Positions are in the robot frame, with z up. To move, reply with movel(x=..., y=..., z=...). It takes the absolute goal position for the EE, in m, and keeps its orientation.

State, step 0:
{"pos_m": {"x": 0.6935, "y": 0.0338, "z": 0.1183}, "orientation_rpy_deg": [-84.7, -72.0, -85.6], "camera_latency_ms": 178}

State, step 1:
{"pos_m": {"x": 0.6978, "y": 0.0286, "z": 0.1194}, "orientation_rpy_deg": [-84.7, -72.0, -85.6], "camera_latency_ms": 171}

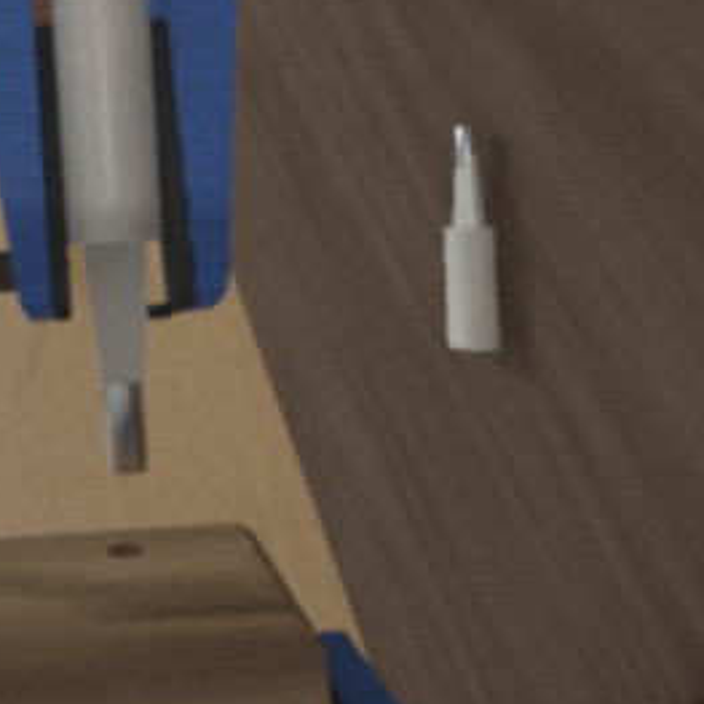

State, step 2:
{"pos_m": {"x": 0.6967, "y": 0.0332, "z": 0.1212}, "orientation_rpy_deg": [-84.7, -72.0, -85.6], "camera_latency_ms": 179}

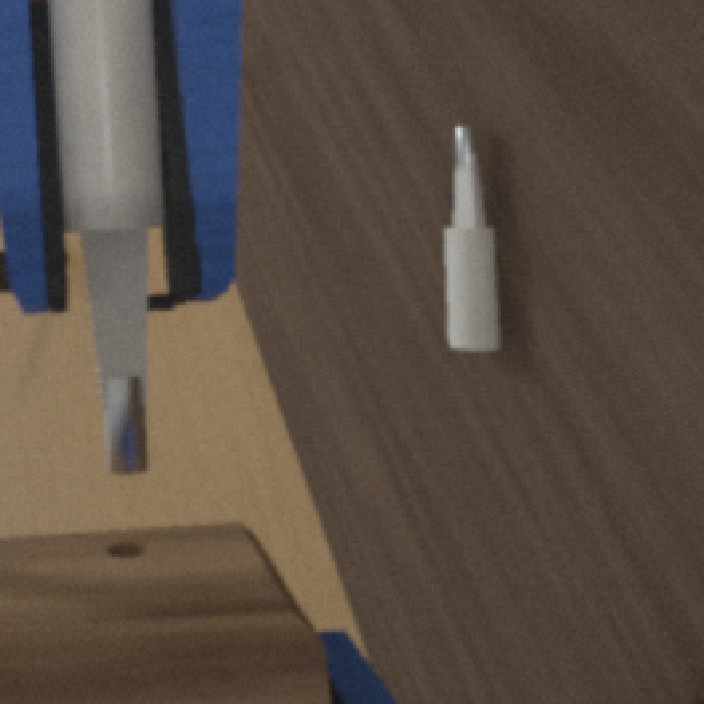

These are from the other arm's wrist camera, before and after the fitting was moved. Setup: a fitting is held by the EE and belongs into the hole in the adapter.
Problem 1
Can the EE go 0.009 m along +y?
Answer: movel(x=0.6967, y=0.0422, z=0.1212)
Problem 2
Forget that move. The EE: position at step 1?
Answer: {"x": 0.6978, "y": 0.0286, "z": 0.1194}
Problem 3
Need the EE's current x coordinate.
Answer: 0.6967 m
